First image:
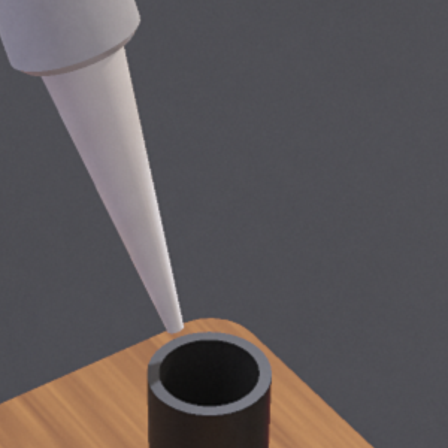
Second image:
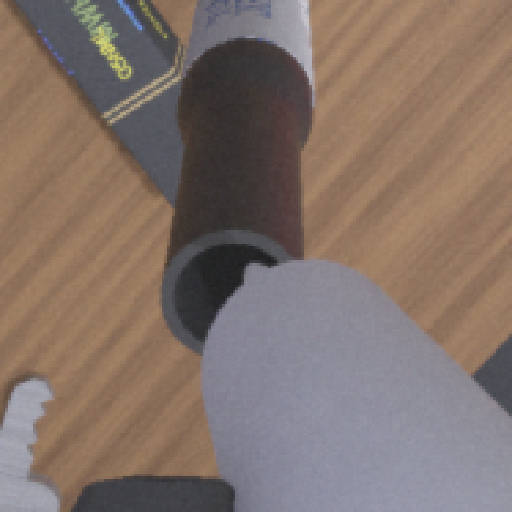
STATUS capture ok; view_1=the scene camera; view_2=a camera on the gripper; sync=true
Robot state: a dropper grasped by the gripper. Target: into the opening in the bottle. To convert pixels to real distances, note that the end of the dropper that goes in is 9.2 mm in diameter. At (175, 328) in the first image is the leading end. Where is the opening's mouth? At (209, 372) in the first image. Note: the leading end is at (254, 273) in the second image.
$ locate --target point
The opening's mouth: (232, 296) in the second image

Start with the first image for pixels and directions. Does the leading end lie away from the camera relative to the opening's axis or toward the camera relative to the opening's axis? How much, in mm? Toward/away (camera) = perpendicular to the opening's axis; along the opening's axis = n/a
3.2 mm away
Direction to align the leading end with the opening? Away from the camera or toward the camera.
Toward
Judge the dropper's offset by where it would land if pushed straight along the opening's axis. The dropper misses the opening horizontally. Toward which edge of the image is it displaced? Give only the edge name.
left
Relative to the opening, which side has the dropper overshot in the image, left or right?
Left
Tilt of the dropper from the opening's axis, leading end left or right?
Right
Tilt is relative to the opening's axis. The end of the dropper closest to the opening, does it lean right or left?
It leans right.
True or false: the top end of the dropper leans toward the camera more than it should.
False
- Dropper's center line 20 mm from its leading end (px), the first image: (118, 166)
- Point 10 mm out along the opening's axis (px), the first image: (209, 302)
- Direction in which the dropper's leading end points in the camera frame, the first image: [0.31, 0.79, 0.53]
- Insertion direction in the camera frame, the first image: [0.02, 0.69, 0.73]
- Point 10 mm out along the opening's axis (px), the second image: (228, 359)
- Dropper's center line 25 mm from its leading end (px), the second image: (289, 335)
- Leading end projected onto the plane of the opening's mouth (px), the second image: (255, 253)
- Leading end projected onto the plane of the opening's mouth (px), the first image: (175, 353)
